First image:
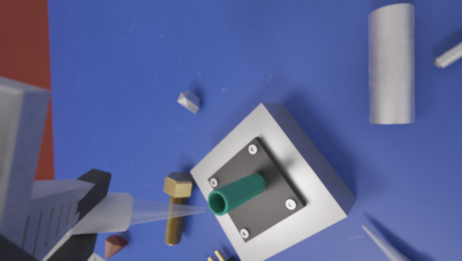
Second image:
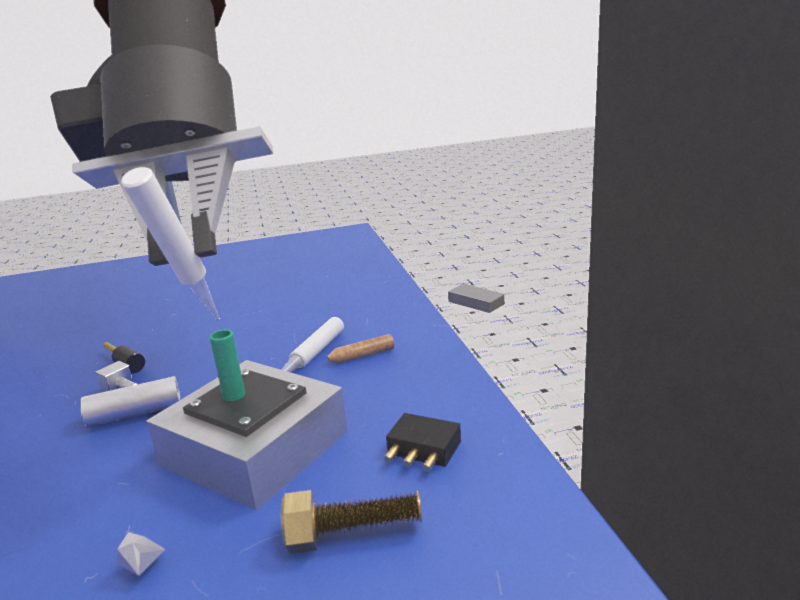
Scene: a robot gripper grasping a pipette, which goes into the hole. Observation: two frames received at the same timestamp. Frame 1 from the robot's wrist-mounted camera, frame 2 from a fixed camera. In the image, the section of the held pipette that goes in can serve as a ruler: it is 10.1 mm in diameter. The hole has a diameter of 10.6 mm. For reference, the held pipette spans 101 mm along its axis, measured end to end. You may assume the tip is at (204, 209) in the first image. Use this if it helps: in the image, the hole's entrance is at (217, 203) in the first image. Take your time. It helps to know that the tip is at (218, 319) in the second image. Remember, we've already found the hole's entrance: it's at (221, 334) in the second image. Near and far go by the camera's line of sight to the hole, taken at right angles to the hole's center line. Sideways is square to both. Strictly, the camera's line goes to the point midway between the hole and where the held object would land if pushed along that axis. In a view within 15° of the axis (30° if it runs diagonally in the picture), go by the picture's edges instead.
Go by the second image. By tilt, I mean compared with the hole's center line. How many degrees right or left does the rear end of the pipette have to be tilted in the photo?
13° right.

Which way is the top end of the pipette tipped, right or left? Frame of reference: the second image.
It's tipped left.

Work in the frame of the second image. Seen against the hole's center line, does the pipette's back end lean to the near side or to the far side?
Near side
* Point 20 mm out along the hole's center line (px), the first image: (189, 217)
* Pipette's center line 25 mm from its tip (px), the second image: (201, 289)
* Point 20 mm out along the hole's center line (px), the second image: (214, 302)
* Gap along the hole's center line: 9.6 mm
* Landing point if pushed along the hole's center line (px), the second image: (221, 334)
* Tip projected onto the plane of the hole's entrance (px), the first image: (217, 203)
